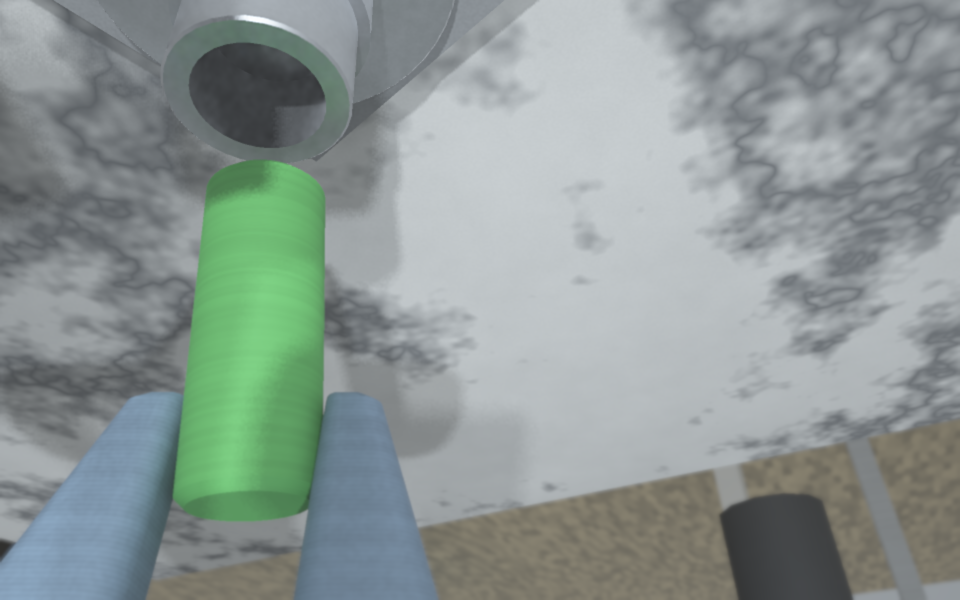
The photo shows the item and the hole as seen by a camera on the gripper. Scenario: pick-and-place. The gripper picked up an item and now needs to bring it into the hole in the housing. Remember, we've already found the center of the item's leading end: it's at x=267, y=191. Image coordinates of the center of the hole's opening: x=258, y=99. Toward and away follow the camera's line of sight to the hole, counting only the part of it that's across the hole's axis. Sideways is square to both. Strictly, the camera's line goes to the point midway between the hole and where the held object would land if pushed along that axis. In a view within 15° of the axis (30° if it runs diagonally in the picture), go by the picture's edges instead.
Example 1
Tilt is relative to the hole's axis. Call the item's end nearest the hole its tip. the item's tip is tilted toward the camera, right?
yes
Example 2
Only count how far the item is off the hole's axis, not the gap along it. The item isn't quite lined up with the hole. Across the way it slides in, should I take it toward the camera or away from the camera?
toward
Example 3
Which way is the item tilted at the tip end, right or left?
Left
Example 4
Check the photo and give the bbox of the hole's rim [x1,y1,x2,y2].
[189, 43, 326, 147]
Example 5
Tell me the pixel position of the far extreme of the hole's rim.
x=251, y=145
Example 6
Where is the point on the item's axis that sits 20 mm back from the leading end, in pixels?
x=260, y=305
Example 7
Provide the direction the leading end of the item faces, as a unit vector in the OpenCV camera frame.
[-0.09, -0.87, 0.48]
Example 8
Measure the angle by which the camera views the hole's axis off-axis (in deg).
42
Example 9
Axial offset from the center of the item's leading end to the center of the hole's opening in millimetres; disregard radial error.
7.1 mm
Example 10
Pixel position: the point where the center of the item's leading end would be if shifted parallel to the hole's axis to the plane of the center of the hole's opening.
x=272, y=157
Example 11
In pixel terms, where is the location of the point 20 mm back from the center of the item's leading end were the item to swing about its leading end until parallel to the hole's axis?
x=249, y=298
